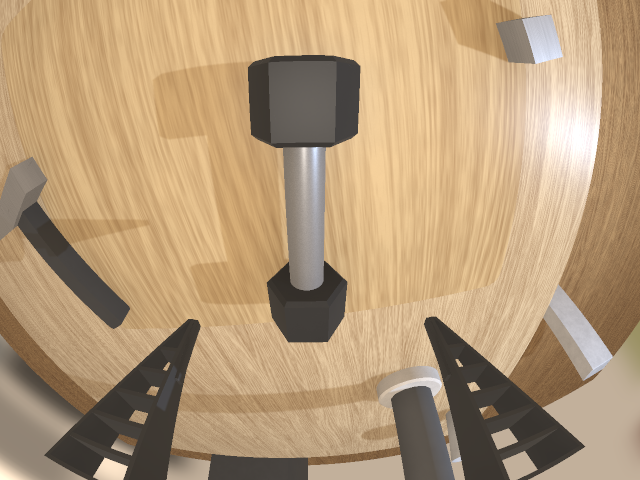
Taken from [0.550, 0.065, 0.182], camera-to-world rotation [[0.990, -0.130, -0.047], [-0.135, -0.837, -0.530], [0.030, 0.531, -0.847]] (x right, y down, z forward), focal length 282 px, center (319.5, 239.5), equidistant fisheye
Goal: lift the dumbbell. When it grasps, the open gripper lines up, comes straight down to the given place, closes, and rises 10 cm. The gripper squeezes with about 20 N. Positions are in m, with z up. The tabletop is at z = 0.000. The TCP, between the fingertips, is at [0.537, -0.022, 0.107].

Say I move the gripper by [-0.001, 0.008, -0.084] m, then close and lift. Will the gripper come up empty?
No

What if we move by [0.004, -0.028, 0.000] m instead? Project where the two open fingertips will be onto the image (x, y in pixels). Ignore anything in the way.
[231, 360] and [425, 355]

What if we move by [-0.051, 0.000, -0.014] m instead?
[128, 304] and [306, 313]

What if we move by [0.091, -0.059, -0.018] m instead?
[399, 348] and [523, 329]

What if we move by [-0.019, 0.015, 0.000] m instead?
[149, 299] and [383, 303]

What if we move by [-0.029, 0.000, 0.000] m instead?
[148, 324] and [358, 331]

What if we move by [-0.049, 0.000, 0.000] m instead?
[119, 323] and [311, 336]

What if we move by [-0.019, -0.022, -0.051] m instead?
[209, 287] and [364, 287]

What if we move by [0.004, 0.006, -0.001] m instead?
[203, 311] and [435, 308]
